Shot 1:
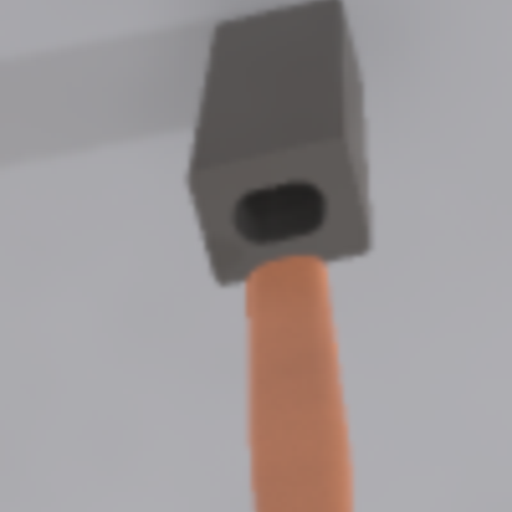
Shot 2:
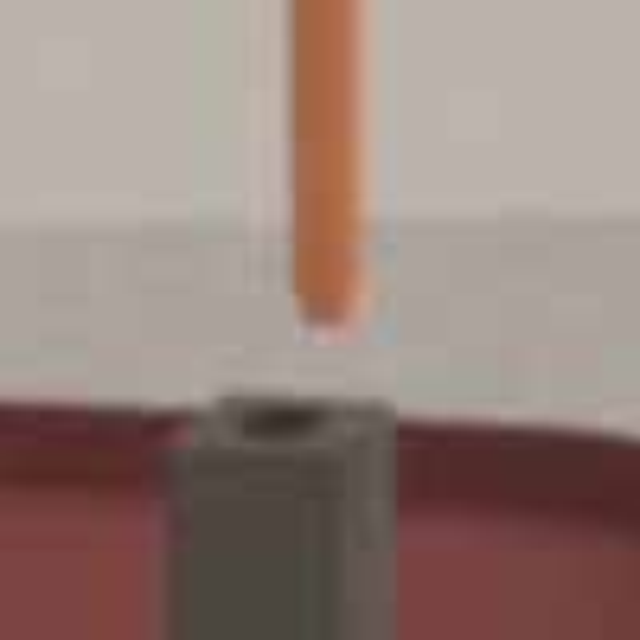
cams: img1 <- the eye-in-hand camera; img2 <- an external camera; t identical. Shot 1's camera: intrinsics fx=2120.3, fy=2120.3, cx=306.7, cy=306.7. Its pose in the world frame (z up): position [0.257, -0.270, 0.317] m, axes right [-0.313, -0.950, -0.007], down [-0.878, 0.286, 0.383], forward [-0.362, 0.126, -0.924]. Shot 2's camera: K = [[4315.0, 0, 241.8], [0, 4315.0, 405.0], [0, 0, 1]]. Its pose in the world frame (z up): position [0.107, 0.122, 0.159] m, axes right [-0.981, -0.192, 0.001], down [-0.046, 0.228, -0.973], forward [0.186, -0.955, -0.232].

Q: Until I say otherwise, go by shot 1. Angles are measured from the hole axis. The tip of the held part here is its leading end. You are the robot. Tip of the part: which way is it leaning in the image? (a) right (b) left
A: b
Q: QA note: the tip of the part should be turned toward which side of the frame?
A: Right
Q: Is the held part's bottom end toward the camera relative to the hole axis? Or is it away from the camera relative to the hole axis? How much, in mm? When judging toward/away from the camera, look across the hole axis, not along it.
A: 4 mm away
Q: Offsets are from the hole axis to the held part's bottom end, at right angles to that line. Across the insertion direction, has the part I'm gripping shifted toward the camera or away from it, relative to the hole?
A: It has shifted away from the camera.
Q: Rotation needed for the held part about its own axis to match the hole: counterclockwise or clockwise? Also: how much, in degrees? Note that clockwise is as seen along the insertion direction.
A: 1° clockwise
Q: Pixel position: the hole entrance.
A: [280, 213]
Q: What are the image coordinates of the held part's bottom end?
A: [286, 270]
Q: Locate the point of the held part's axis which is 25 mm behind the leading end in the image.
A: [291, 345]
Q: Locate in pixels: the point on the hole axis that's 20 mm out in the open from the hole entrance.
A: [276, 272]
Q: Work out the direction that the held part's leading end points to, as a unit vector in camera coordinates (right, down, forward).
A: [-0.03, -0.35, 0.94]
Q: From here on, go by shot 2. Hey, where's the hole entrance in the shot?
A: [281, 422]
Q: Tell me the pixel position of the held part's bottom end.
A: [327, 322]
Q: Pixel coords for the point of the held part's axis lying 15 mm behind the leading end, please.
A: [325, 149]
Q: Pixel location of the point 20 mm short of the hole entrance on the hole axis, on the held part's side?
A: [282, 196]
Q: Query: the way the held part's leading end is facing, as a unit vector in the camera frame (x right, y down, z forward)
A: [0.01, 0.98, 0.18]
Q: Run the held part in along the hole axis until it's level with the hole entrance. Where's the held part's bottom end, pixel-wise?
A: [327, 425]
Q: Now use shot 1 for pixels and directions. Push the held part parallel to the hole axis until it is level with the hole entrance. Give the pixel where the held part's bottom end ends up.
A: [287, 243]
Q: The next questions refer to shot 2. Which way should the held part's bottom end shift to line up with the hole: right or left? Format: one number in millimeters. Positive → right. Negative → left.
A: -4
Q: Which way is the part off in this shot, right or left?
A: It's off to the right.
